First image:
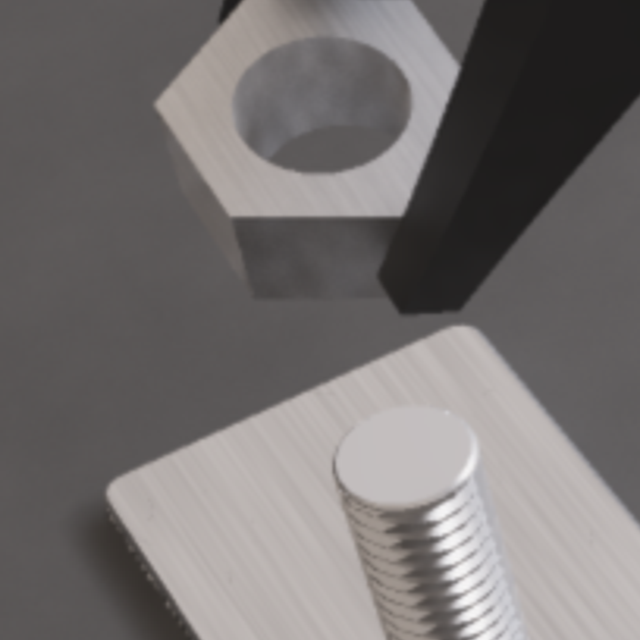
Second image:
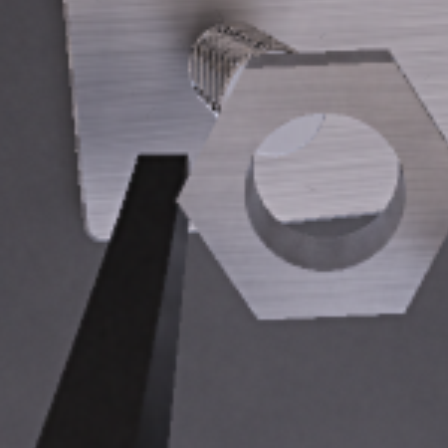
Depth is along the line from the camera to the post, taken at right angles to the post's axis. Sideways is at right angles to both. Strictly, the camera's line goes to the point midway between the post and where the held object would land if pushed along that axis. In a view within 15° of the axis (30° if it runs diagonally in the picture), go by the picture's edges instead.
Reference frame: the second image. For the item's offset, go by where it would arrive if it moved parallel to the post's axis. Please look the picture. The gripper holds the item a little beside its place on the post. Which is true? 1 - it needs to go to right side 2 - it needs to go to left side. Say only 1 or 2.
1
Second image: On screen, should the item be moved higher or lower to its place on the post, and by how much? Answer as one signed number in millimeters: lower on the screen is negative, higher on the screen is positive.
+1.3 mm
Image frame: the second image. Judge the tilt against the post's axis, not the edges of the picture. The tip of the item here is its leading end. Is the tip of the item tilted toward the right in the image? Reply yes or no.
yes
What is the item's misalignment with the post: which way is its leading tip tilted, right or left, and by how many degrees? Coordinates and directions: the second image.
Right, 13 degrees
